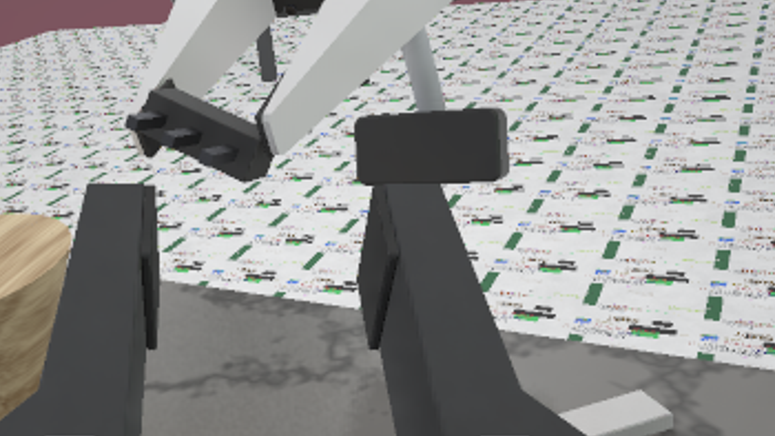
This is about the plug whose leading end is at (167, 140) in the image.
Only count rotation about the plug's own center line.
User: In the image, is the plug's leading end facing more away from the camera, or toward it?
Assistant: Toward

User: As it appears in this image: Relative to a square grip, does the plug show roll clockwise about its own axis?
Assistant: Yes
